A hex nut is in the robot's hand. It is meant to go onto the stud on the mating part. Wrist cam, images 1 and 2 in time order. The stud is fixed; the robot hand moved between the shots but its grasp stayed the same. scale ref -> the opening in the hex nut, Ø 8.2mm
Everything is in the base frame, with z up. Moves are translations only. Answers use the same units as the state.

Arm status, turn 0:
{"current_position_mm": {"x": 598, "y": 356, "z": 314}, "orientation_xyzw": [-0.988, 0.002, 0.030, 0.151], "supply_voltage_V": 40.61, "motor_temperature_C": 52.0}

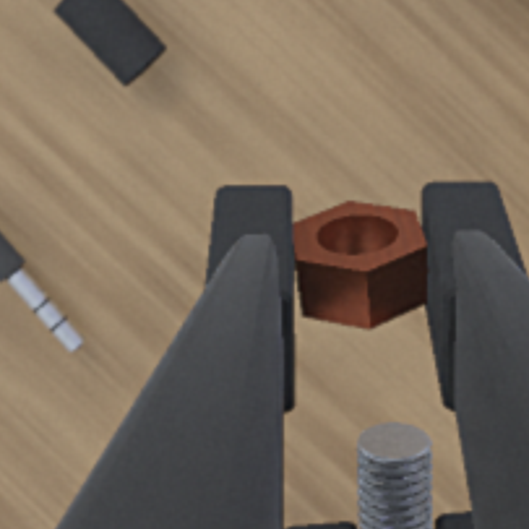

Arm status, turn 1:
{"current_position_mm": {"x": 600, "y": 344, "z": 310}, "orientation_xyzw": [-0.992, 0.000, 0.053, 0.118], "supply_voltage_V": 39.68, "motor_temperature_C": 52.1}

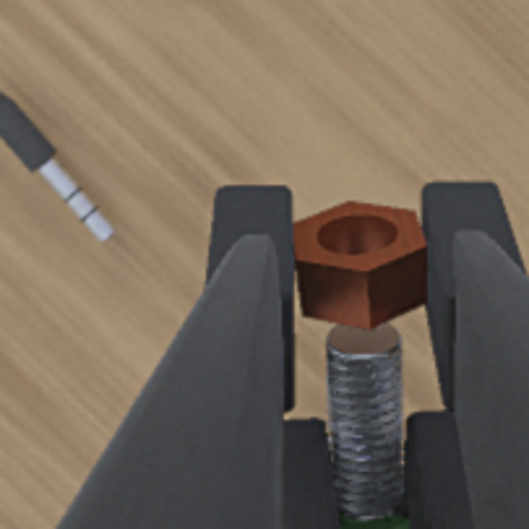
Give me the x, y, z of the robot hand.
{"x": 600, "y": 344, "z": 310}
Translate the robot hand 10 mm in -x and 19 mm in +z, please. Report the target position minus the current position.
{"x": -10, "y": 0, "z": 19}
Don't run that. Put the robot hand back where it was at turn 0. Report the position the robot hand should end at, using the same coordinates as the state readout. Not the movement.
{"x": 598, "y": 356, "z": 314}
